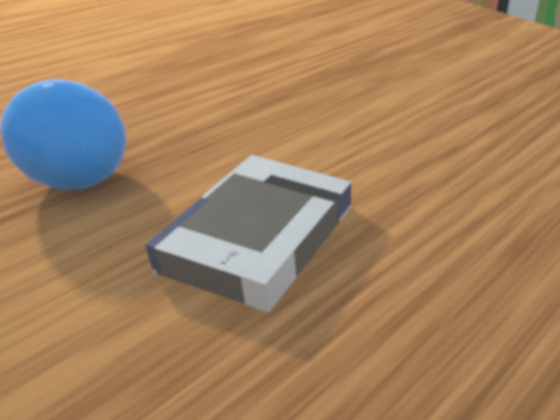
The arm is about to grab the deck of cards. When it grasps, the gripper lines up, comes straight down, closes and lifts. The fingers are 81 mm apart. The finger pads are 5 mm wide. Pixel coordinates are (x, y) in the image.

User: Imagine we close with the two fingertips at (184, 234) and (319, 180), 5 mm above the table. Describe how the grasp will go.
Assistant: A finger hits the deck of cards on the way in.
